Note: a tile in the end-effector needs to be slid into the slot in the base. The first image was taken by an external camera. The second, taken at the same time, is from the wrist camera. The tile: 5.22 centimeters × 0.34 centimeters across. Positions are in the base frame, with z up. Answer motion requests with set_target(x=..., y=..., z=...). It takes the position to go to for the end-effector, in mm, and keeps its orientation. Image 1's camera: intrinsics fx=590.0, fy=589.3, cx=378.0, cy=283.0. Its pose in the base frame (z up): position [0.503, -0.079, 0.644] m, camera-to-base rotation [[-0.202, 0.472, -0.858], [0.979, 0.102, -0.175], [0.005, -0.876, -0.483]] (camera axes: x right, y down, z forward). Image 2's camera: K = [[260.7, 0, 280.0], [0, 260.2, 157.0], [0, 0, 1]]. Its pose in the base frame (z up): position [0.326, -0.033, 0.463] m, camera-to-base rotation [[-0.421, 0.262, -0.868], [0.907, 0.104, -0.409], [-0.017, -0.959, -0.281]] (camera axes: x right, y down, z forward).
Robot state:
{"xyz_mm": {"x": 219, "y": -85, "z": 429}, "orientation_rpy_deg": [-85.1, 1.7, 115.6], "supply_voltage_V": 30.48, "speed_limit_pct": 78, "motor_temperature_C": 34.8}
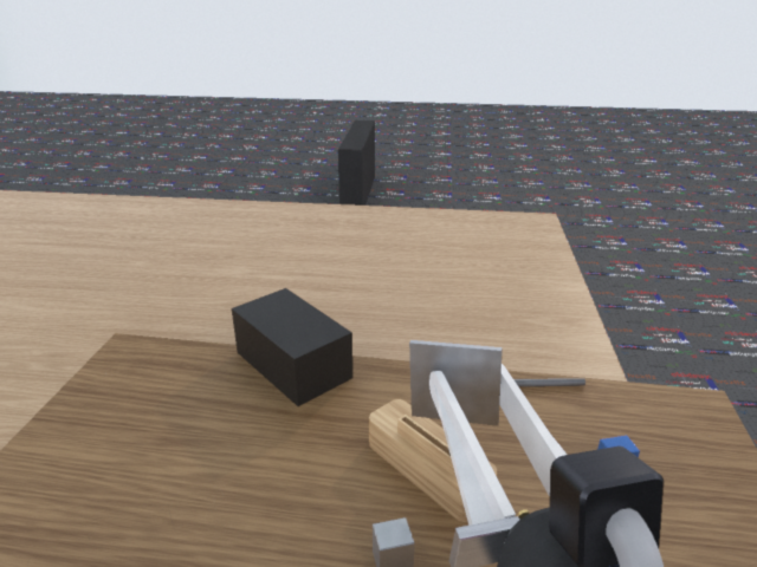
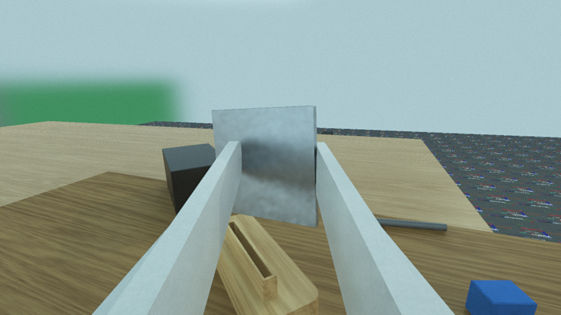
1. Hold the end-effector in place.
set_target(x=219, y=-85, z=429)
